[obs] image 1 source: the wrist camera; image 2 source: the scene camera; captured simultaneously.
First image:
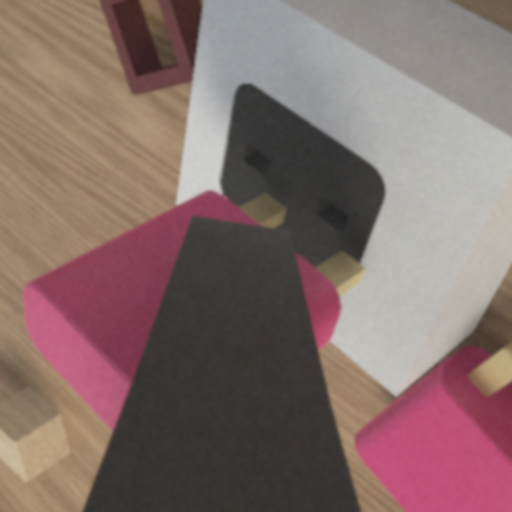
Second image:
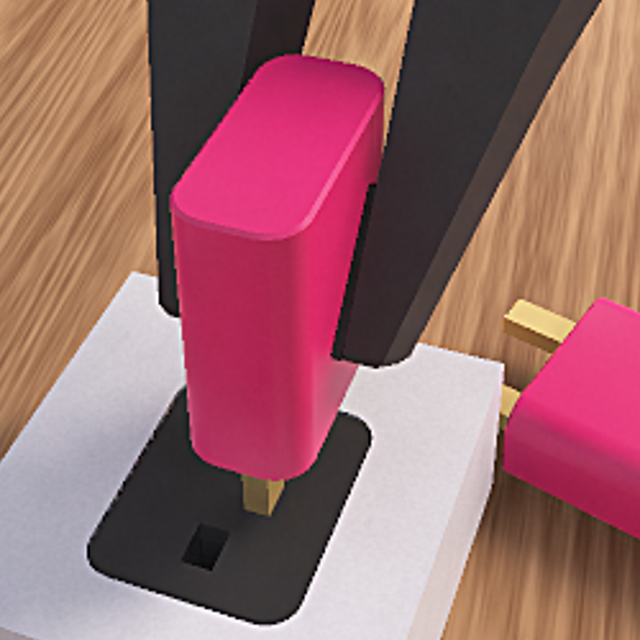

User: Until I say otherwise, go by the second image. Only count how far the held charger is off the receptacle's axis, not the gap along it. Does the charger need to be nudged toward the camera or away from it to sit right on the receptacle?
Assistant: Toward it
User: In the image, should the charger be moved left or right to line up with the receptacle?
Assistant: Left
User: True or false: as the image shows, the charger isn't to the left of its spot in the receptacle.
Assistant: True
